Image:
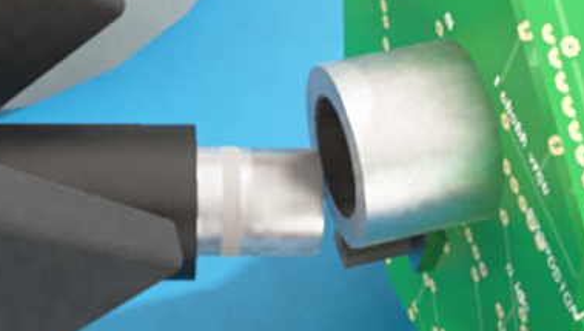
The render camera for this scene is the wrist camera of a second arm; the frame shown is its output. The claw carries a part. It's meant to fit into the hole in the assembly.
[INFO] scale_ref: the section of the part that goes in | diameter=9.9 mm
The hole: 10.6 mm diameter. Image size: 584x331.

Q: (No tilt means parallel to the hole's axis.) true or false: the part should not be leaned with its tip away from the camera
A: false
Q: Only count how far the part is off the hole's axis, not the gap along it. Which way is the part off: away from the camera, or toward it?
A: away
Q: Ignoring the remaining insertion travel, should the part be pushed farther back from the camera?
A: No.
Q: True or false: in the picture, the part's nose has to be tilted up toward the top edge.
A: True
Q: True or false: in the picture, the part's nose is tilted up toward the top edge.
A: False
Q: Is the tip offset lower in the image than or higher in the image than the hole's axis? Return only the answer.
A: lower
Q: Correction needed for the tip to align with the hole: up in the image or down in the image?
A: up
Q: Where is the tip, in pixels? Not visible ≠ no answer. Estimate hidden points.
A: [316, 201]
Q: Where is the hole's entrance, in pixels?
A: [334, 156]
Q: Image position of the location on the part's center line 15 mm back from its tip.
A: [151, 201]
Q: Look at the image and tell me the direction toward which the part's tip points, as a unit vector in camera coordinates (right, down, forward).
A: [1.00, 0.00, 0.02]
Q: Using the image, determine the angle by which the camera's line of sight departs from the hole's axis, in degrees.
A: 76°
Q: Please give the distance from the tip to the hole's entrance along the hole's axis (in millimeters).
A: 1 mm
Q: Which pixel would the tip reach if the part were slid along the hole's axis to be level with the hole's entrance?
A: [331, 198]
